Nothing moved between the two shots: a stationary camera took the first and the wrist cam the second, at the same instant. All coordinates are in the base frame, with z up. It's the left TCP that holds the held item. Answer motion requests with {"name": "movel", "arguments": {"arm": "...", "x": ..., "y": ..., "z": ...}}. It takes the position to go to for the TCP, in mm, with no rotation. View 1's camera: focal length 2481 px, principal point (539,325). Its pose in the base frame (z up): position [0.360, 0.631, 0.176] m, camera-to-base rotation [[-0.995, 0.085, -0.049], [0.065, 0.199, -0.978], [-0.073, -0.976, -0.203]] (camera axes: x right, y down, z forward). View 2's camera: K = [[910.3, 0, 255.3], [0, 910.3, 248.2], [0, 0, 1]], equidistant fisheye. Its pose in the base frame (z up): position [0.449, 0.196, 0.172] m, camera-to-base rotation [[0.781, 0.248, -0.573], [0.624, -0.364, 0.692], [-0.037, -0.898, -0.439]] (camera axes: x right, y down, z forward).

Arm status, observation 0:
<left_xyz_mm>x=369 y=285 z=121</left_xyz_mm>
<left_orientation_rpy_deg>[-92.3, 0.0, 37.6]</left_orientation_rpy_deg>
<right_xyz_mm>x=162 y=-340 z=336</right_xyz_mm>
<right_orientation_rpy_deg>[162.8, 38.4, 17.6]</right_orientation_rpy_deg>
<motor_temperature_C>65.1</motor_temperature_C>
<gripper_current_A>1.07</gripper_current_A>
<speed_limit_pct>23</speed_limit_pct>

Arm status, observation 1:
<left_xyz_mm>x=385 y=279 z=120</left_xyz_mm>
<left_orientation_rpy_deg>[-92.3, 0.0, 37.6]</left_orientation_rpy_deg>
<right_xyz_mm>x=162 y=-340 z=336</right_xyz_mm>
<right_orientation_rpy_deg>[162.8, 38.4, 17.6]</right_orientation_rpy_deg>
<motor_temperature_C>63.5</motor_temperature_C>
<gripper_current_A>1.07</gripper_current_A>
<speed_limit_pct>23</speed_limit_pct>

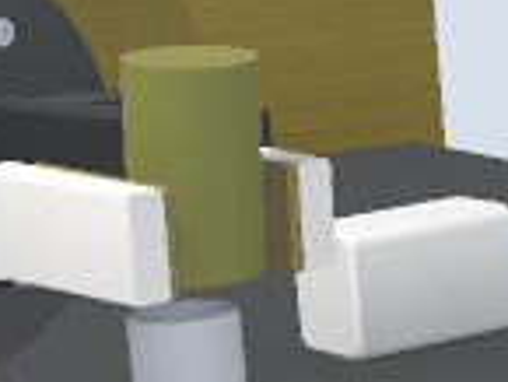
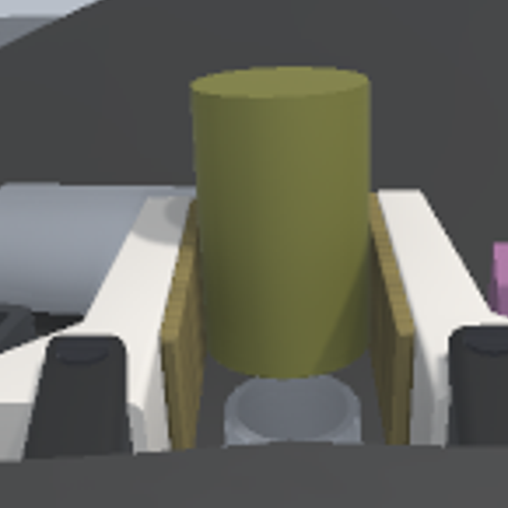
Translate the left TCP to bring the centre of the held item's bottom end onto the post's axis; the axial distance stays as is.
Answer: {"name": "movel", "arguments": {"arm": "left", "x": 388, "y": 275, "z": 120}}
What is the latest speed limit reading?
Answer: 23%
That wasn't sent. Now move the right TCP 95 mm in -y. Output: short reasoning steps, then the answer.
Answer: Now at x=162 y=-340 z=336
Move by x=0 y=-95 z=0
x: 162 + 0 = 162
y: -340 - 95 = -435
z: 336 + 0 = 336
=> {"name": "movel", "arguments": {"arm": "right", "x": 162, "y": -435, "z": 336}}
